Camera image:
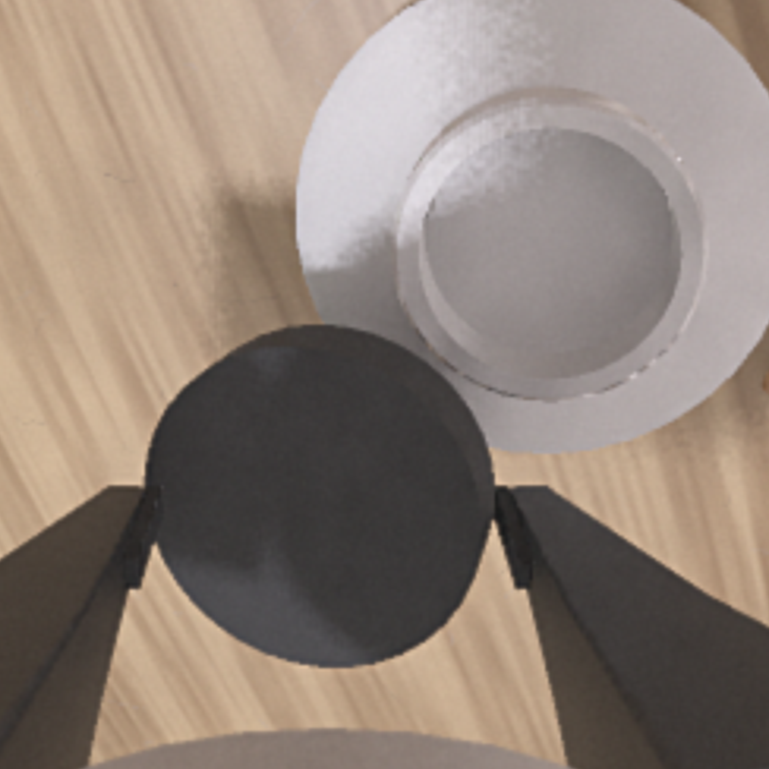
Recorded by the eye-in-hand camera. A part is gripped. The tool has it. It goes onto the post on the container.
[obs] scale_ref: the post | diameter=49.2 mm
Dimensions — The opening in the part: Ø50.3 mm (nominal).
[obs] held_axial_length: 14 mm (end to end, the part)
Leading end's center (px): (330, 483)
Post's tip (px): (550, 258)
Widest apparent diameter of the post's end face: 307 px
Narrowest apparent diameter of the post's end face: 291 px
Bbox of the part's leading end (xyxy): [179, 324, 495, 626]
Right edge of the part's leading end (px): (492, 525)
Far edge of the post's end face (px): (520, 395)
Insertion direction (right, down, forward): [0.18, -0.30, 0.94]
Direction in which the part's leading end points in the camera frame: [0.29, -0.16, 0.94]
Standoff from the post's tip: 8 mm
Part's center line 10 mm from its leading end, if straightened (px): (319, 517)
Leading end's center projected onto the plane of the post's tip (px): (339, 458)
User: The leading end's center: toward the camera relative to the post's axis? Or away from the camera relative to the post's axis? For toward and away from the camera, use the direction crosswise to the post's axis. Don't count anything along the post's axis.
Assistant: Away
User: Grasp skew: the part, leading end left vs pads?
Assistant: No
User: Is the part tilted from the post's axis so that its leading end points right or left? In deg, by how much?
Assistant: 7° right
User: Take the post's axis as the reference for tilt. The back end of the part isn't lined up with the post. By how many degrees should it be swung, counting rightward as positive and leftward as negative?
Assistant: +7°
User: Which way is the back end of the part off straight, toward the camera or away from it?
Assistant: Toward the camera, by 7°.
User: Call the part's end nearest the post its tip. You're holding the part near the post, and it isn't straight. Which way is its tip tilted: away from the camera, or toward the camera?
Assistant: away
